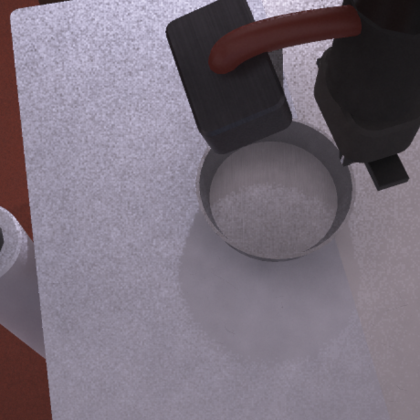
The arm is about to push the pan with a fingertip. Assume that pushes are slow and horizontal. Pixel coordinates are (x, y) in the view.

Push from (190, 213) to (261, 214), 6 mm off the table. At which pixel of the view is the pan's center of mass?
(273, 188)

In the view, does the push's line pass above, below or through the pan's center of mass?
Below it

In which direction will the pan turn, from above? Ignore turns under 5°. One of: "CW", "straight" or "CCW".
CCW
